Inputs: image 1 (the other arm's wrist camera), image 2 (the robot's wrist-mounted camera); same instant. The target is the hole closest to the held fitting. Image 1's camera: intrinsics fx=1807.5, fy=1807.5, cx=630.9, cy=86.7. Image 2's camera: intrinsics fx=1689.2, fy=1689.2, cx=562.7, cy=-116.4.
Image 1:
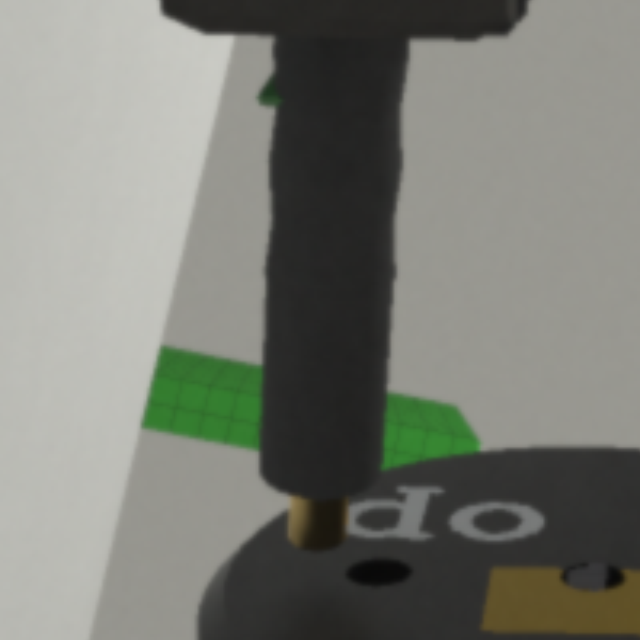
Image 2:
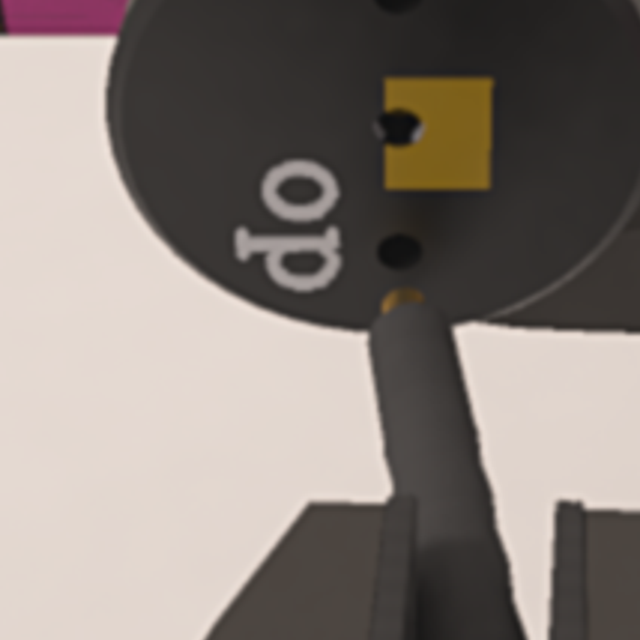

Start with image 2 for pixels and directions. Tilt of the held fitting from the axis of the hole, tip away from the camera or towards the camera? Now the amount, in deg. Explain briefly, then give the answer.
Tip at [403, 303]
30 mm back along its center line: [453, 554]
If it were straight, that would be at [392, 579]
The difference has a component of 21.7 px towards the camera
At about 9.4 px/mm, that's 21.7 / 9.4 = 2.3 mm
Its rear end leans asin(2.3 / 30) = 4° that way, so its tip points away from the camera
Answer: Away, 4 degrees

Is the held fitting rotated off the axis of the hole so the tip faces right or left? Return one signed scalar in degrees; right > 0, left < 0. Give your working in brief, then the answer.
Tip at [403, 303]
30 mm back along its center line: [453, 554]
If it were straight, that would be at [392, 579]
The difference has a component of 59.5 px right
At about 13.49 px/mm, that's 59.5 / 13.49 = 4.4 mm
Its rear end leans asin(4.4 / 30) = 8° that way, so its tip points left
Answer: -8

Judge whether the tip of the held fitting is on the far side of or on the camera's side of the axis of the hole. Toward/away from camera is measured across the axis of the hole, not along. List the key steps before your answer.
Image 2: tip at [403, 303], hole at [399, 252]
Image 1: tip at [317, 536], hole at [378, 572]
Let g be the gap along the axis, d the offset away from image 2's camera, and s the offset to the right in image 2
s ≈ 0.6 mm
In image 2 it looks 4.5 mm out along the axis: 0.64 g + 0.77 d = 4.5
In image 1 it looks 2.3 mm out along the axis: 0.91 g + 0.07 d - 0.4 s = 2.3
Solving: g = 2.5 mm, d = 3.8 mm
Answer: Far side
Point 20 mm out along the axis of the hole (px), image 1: [379, 268]
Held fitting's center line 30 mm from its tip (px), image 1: [339, 88]
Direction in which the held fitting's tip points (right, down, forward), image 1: [-0.10, 0.95, 0.30]
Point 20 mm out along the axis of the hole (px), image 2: [392, 416]
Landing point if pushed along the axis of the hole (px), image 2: [404, 285]
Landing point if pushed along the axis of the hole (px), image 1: [317, 573]
